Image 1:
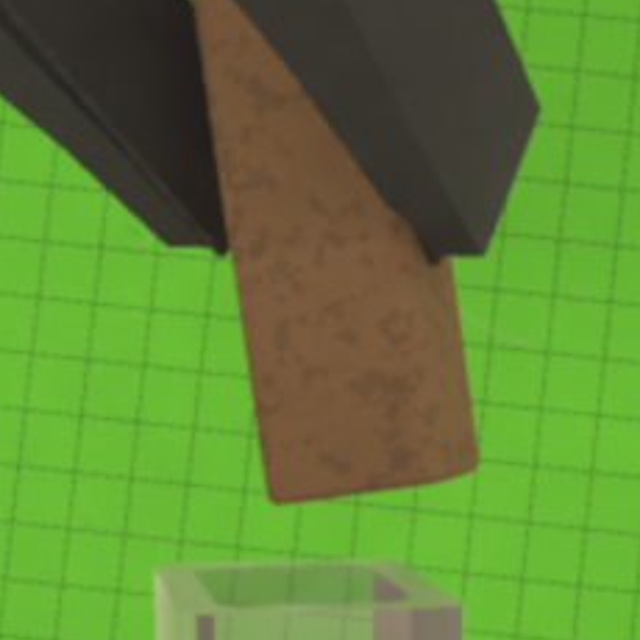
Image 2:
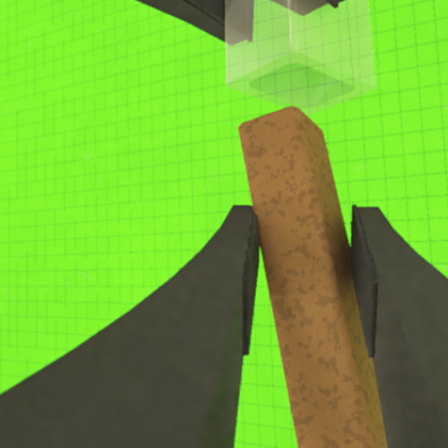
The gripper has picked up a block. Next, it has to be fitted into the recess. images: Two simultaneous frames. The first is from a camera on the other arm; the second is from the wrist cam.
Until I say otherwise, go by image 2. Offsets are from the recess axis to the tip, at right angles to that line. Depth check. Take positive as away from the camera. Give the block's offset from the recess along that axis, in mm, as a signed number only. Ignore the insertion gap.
+4.1
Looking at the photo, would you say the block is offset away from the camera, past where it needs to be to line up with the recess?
Yes
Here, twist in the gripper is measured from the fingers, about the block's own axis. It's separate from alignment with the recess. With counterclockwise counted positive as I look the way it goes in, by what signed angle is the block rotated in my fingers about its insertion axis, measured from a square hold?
21°
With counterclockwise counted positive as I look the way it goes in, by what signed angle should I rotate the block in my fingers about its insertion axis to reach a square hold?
-21°
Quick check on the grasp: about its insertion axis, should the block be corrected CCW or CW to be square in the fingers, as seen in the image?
CW
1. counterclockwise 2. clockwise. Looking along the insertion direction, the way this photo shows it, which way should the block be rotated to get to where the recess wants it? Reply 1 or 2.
1
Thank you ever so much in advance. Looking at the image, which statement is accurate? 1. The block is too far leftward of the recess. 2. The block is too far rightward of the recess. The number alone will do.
1
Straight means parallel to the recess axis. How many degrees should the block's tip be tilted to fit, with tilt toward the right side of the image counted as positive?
9°
